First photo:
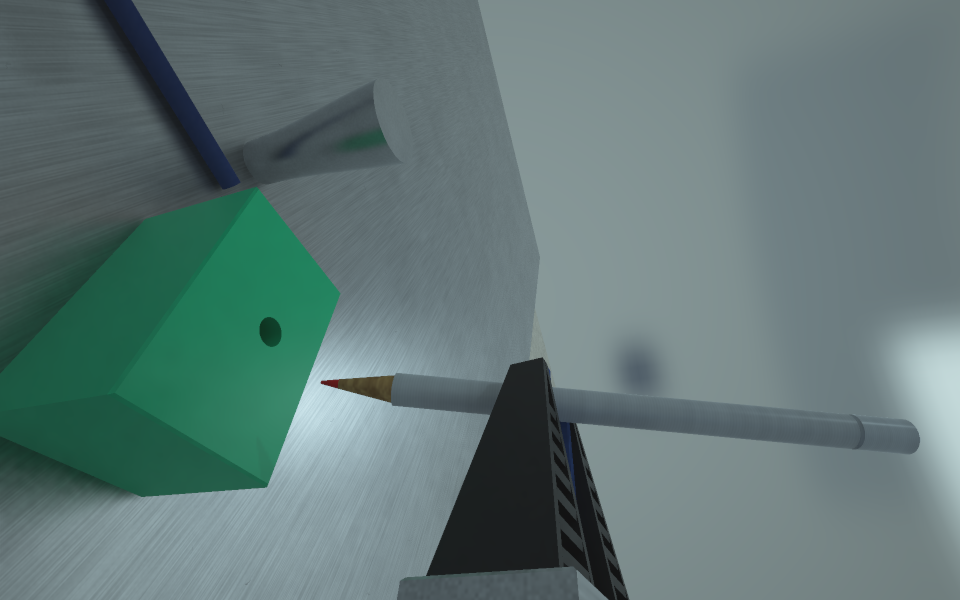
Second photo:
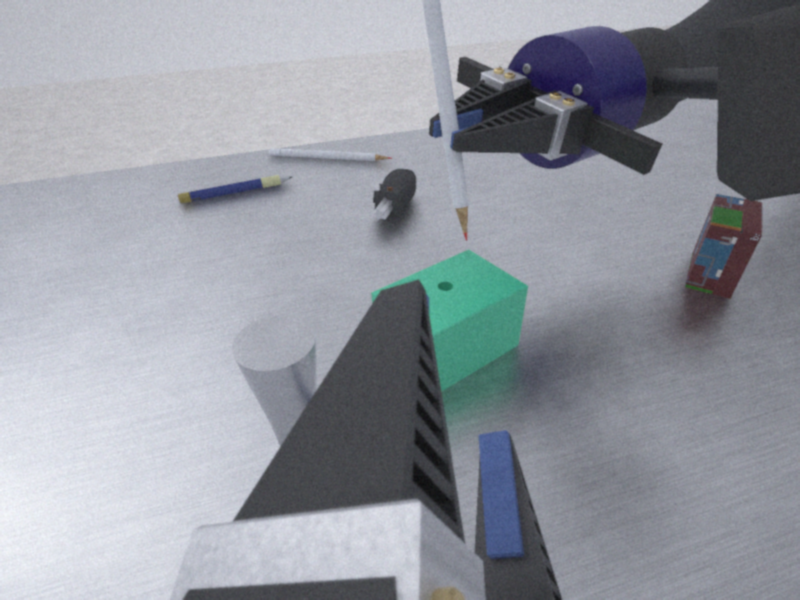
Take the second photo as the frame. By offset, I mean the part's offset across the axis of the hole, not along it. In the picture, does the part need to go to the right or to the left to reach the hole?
It needs to go to the left.
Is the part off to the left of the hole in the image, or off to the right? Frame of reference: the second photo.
It's off to the right.
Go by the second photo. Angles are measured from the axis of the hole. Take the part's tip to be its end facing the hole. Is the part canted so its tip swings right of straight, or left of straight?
Right
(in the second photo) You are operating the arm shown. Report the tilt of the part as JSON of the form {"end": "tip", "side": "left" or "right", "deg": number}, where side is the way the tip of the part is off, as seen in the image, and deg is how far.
{"end": "tip", "side": "right", "deg": 11}
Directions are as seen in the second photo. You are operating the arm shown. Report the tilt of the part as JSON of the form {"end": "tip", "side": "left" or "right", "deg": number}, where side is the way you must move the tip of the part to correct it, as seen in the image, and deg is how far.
{"end": "tip", "side": "left", "deg": 11}
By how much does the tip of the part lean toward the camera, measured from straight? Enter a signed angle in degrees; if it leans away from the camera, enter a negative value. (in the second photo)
16°
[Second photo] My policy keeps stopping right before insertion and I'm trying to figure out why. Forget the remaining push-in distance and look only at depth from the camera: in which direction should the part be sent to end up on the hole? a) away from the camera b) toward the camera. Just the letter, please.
b
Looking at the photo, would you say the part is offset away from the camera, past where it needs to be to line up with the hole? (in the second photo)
Yes
